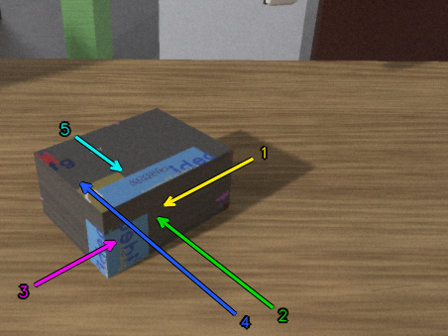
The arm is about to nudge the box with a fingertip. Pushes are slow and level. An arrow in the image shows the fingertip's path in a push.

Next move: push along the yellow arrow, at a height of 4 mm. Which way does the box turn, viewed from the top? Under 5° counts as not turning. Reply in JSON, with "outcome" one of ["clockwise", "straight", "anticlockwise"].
{"outcome": "clockwise"}
